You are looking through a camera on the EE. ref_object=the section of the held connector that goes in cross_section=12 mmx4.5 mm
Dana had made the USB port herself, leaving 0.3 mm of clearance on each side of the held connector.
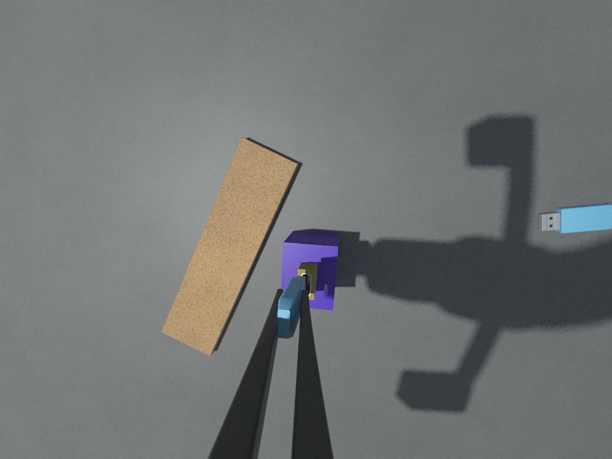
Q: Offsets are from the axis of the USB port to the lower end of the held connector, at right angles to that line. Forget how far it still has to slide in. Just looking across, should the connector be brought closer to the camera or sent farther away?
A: farther away

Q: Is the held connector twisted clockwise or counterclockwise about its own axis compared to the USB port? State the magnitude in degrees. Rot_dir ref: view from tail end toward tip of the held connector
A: 1 degree counterclockwise

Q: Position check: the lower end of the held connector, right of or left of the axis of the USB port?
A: left

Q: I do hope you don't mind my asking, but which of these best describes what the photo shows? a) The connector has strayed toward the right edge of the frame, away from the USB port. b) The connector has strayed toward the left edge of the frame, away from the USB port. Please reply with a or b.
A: b

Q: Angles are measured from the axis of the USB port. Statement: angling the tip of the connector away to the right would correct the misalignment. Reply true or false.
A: false

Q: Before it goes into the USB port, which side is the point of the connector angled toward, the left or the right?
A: It's angled toward the right.

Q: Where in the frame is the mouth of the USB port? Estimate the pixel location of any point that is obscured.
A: [306, 284]

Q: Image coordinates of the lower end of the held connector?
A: [300, 286]

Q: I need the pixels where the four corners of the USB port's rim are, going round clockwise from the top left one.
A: [302, 274], [310, 274], [309, 295], [301, 294]

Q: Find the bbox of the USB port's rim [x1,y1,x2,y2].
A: [301, 274, 310, 295]

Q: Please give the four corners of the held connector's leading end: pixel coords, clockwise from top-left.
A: [296, 275], [304, 276], [303, 296], [295, 295]

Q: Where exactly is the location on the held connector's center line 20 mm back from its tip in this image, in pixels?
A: [294, 299]

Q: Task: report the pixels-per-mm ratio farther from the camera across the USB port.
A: 1.6

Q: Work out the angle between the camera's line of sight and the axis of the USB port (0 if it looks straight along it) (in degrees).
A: 20

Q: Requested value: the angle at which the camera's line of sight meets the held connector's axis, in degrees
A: 21

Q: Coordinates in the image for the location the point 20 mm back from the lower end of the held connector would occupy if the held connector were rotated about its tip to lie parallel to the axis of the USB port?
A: [295, 299]

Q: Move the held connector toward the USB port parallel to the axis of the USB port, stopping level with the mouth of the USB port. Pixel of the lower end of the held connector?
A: [302, 280]

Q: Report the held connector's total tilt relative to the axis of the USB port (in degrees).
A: 2
